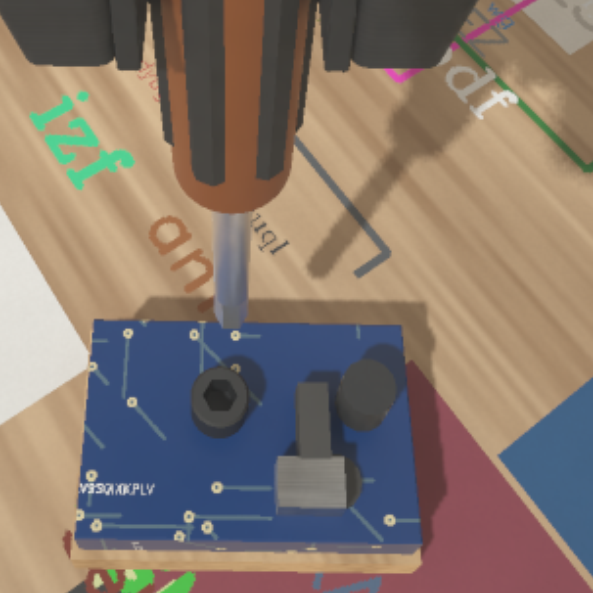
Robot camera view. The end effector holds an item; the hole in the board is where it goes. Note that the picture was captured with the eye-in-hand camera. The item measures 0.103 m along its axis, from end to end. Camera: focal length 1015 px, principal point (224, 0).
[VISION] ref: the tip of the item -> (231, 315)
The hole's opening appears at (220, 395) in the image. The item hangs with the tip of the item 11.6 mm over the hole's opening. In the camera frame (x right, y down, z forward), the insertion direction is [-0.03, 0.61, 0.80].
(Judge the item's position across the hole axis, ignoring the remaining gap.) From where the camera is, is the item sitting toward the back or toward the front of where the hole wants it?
back

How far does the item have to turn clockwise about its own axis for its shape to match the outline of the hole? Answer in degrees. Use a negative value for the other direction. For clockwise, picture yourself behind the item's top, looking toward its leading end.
-0.1

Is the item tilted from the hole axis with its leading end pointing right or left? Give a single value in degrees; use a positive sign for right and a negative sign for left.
+1.6

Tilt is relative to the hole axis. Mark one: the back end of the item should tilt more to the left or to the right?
right

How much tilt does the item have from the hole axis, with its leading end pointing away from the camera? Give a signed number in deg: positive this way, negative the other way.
+1.5
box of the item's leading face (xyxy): [215, 301, 246, 329]
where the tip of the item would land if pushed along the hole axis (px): (228, 343)
